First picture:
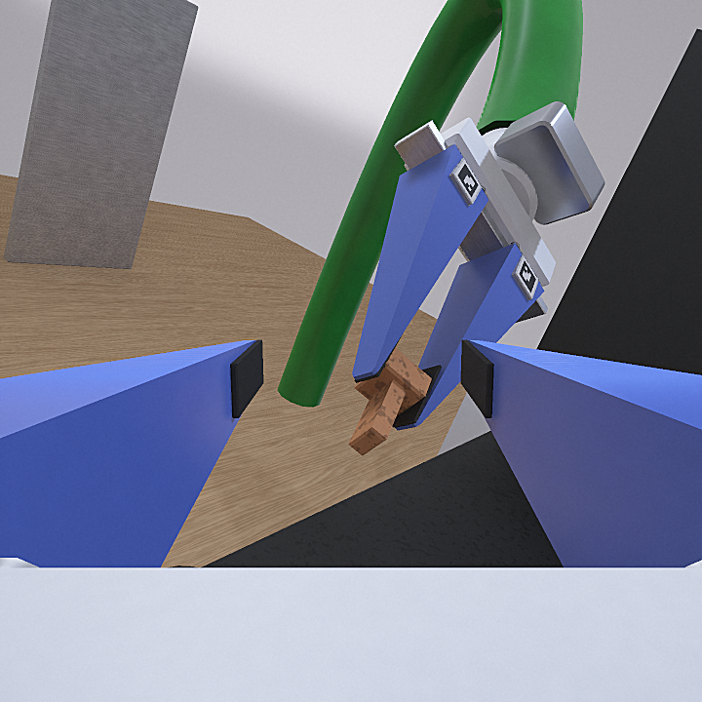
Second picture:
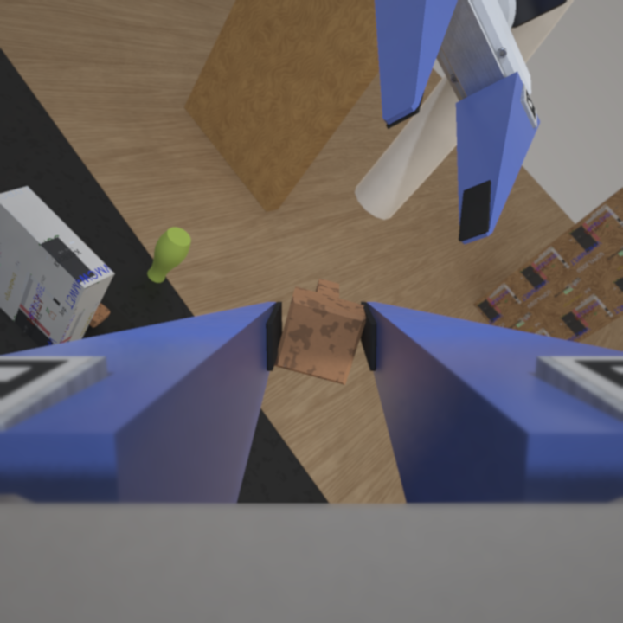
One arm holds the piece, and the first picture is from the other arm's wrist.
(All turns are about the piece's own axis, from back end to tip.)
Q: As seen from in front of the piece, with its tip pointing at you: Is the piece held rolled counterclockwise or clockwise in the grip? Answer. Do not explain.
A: Counterclockwise
